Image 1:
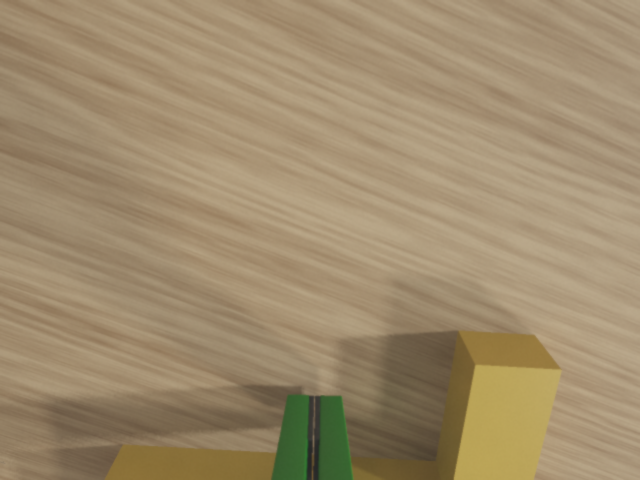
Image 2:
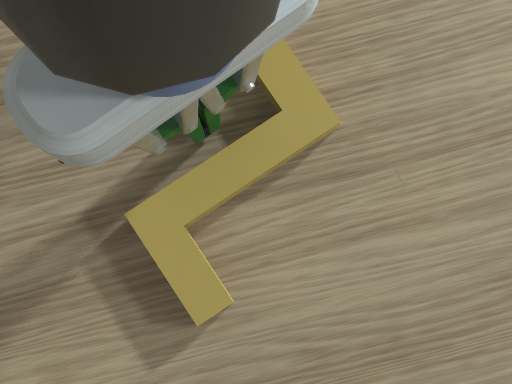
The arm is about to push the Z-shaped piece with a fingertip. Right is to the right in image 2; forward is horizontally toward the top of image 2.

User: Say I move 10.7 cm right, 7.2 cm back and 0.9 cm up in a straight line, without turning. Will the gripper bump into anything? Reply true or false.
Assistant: true
